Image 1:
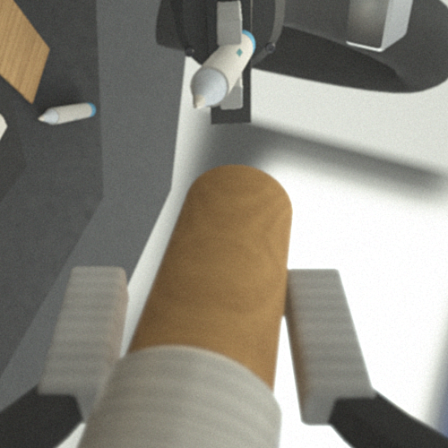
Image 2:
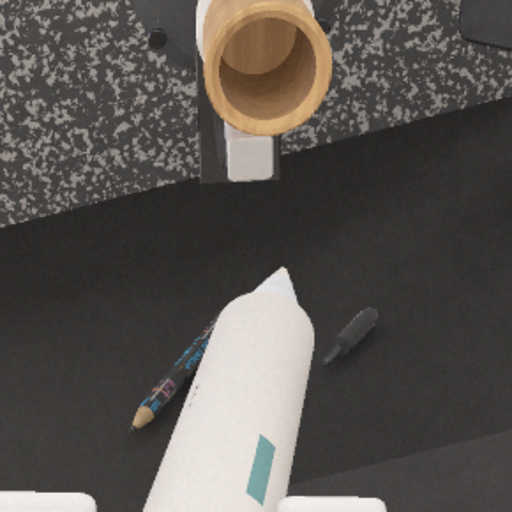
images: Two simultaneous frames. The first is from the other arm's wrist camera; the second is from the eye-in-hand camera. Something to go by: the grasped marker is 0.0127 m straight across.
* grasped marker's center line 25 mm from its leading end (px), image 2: x=261, y=347
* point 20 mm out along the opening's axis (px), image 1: x=250, y=159
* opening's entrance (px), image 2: x=268, y=71

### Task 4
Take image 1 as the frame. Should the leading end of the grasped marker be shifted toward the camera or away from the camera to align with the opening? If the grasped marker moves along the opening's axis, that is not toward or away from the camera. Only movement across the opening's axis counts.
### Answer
toward

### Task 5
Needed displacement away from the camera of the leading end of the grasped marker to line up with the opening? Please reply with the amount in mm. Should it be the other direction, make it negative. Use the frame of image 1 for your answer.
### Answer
-5.9
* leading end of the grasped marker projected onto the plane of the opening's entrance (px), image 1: x=150, y=202
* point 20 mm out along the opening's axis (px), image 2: x=275, y=96
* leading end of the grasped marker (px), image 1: x=195, y=106
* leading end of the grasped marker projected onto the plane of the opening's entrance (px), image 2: x=264, y=179

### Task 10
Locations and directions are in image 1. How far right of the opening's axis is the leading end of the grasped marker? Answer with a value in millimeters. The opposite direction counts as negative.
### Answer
-17.9

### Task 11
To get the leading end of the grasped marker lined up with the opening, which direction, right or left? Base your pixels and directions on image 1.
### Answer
right
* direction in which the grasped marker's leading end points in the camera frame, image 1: [-0.21, 0.51, -0.83]
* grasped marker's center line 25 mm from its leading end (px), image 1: x=210, y=85

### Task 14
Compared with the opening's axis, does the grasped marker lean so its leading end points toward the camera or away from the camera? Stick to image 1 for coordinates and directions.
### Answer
toward

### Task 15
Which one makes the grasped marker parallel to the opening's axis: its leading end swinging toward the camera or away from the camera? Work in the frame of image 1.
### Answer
away
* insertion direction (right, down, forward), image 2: [0.05, -0.53, 0.84]
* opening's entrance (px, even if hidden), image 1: x=238, y=210
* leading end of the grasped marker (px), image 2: x=282, y=271
